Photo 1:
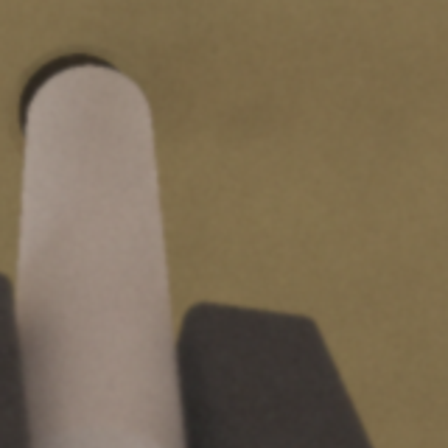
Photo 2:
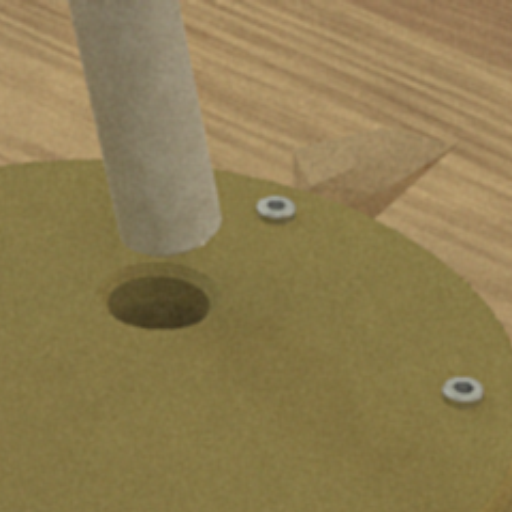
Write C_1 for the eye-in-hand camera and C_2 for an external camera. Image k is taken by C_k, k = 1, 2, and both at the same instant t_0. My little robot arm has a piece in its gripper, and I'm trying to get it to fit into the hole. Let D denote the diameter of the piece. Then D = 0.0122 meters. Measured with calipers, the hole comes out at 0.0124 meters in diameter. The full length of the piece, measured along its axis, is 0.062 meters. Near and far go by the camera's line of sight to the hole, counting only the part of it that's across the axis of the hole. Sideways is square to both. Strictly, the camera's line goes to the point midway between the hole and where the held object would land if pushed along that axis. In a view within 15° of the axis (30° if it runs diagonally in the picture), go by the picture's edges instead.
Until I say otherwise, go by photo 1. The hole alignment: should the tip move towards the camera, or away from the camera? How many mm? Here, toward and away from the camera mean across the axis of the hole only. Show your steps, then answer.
Photo 1: tip at (88, 118), hole at (77, 113)
Photo 2: tip at (172, 235), hole at (158, 295)
Let g be the gap along the axis, d the offset away from photo 1's camera, and s the offset to the right in photo 1
s ≈ 0.8 mm
In photo 1 it looks 0.9 mm out along the axis: 0.28 g + 0.96 d - 0.01 s = 0.9
In photo 2 it looks 7.1 mm out along the axis: 0.84 g - 0.47 d - 0.27 s = 7.1
Solving: g = 7.9 mm, d = -1.4 mm
Answer: 1.4 mm away
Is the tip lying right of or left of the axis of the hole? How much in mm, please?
0.8 mm right
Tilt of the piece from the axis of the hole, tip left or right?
right
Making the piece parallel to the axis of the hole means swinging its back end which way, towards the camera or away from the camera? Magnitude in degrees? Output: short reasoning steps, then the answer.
Tip at (88, 118)
50 mm back along its center line: (94, 406)
If it were straight, that would be at (178, 299)
The difference has a component of 67.7 px away from the camera
At about 12.85 px/mm, that's 67.7 / 12.85 = 5.3 mm
Its back end leans asin(5.3 / 50) = 6° that way, so its tip points towards the camera
Answer: 6° towards
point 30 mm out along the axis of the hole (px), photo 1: (118, 200)
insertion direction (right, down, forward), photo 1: [-0.02, -0.35, 0.94]
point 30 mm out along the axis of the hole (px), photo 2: (164, 70)
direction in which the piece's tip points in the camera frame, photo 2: [0.15, 0.73, 0.66]
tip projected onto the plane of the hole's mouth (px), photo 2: (170, 292)
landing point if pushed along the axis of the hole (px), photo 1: (79, 98)
